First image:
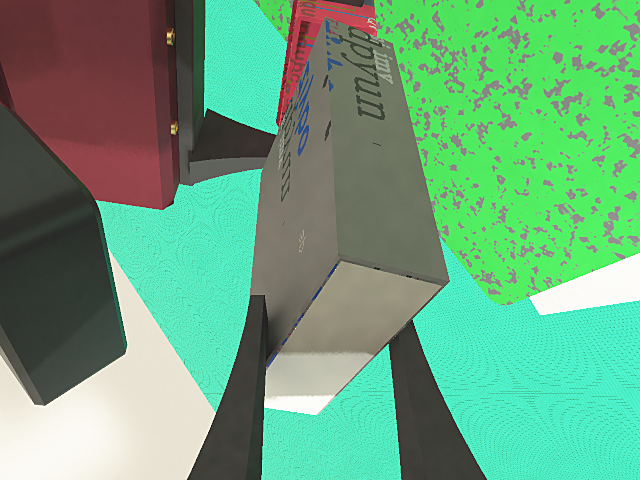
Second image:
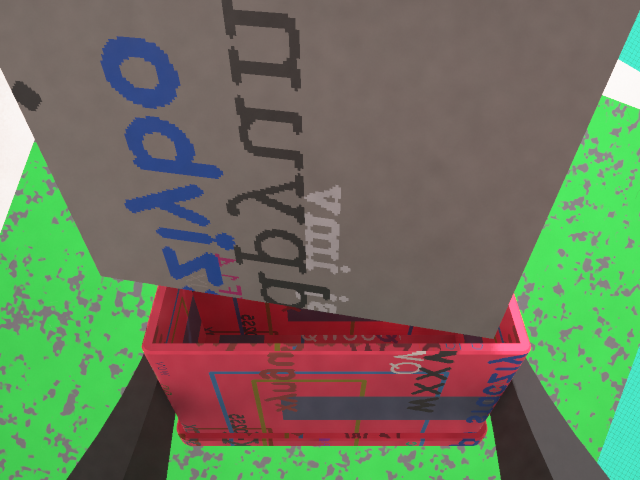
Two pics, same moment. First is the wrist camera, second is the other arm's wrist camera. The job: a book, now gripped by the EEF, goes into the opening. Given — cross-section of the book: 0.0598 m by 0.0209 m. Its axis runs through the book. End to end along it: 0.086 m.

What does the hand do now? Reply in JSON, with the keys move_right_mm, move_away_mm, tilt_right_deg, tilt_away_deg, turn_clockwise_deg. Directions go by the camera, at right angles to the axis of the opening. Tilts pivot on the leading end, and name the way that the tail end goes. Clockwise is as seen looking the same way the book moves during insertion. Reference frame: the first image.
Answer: {"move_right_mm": -0.5, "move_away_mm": 5.7, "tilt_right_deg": -3, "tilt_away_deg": 0, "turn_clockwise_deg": -11}

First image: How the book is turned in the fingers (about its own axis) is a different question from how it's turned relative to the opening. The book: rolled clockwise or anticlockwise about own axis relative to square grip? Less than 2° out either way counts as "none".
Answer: Clockwise

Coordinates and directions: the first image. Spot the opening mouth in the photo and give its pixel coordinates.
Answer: (318, 112)

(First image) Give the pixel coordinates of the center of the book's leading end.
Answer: (319, 114)

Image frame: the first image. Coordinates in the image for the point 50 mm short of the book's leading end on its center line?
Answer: (322, 227)

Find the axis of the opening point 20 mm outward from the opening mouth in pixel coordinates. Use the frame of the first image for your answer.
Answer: (316, 148)

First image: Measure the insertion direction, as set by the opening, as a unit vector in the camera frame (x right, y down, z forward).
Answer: [0.03, -0.74, 0.67]

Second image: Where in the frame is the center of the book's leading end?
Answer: (301, 257)

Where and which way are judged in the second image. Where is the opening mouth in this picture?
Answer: (334, 290)

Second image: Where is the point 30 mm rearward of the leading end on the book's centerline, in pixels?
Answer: (294, 87)

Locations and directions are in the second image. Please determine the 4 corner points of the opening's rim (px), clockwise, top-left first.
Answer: (177, 245), (489, 245), (520, 343), (151, 343)

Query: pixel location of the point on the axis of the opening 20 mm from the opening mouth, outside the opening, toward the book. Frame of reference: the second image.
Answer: (338, 209)

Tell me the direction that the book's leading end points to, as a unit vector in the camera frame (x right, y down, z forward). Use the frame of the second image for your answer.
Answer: [0.00, 0.70, 0.71]

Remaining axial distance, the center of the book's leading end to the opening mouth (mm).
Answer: 9.4 mm

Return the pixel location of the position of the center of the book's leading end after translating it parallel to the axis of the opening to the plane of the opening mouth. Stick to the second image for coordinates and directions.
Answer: (302, 291)

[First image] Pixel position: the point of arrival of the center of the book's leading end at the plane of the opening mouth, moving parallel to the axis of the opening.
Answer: (320, 98)
